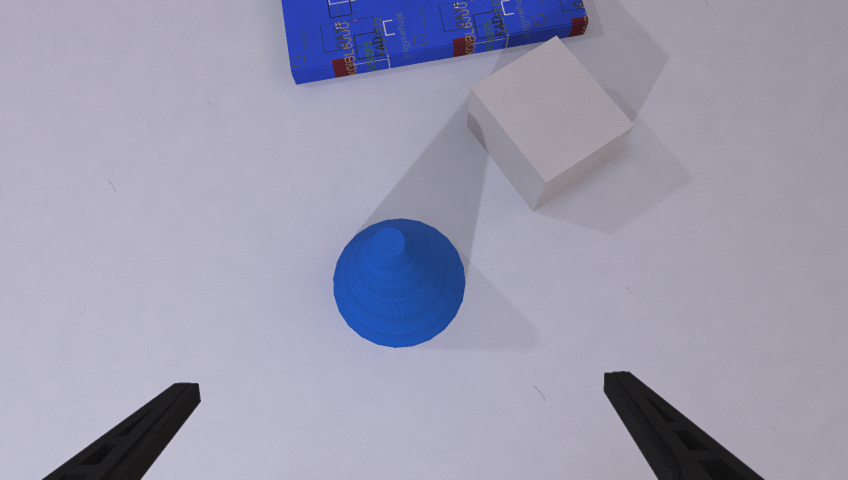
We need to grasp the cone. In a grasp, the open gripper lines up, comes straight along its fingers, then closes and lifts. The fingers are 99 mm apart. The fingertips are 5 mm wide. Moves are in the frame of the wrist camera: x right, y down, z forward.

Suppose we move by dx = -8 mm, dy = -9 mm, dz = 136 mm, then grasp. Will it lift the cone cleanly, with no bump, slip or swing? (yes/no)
no

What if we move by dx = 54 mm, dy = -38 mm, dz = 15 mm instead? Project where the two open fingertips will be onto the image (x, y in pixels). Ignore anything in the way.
(421, 236) and (786, 225)

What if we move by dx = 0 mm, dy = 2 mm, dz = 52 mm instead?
(259, 357) and (555, 349)
